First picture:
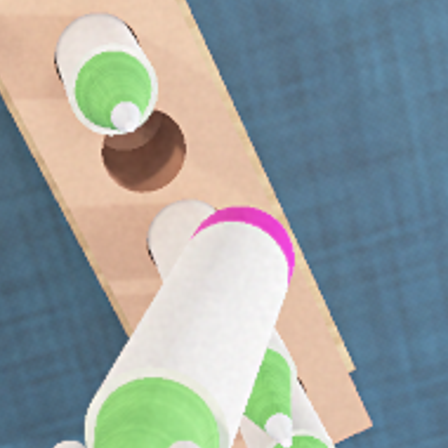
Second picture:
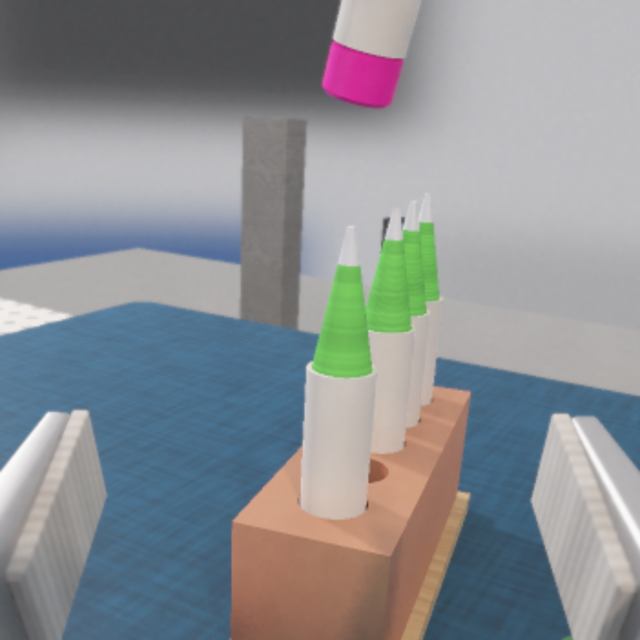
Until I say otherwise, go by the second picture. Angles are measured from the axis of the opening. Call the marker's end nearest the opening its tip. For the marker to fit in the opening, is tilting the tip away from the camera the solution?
No
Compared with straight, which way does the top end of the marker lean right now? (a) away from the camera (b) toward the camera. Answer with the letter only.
b
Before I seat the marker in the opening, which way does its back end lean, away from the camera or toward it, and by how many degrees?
Toward the camera, by 12 degrees.
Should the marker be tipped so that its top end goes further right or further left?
left
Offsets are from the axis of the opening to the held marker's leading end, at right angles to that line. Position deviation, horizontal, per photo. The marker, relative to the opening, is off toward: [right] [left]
Left
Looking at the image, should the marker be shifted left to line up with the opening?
No
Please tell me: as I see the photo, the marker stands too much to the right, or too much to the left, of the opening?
Too much to the left
